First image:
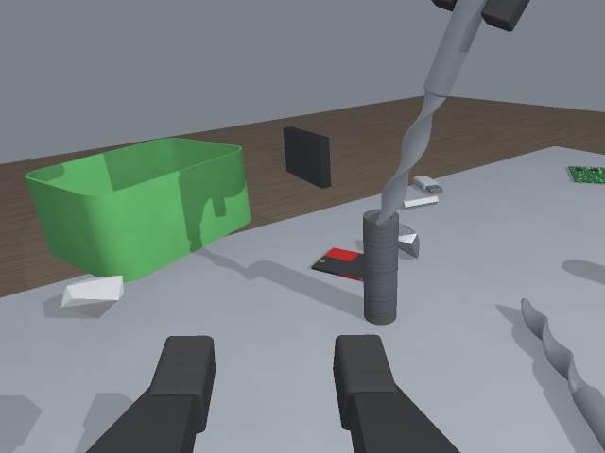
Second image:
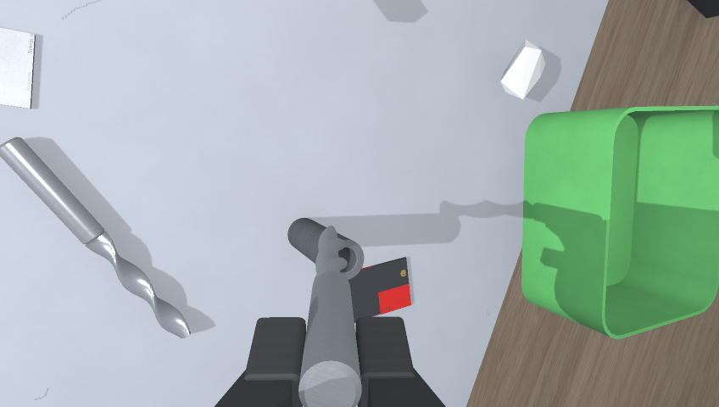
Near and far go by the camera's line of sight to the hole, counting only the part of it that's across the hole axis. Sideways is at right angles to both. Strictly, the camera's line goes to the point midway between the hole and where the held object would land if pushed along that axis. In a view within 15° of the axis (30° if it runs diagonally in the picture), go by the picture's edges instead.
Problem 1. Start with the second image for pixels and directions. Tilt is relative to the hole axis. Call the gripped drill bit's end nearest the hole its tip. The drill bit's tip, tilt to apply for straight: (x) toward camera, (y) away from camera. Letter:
x

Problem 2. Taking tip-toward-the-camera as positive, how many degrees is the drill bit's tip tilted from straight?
-17 degrees

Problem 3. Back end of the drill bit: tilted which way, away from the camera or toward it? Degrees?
Toward the camera, 17°

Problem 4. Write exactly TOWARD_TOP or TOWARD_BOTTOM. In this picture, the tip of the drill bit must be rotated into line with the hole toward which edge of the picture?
TOWARD_BOTTOM

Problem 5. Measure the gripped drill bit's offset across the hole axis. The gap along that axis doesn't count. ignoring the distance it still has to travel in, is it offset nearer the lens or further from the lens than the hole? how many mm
nearer the lens, 12.6 mm

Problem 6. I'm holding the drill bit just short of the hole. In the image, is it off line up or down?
up

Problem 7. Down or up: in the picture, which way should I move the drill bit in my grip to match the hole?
down
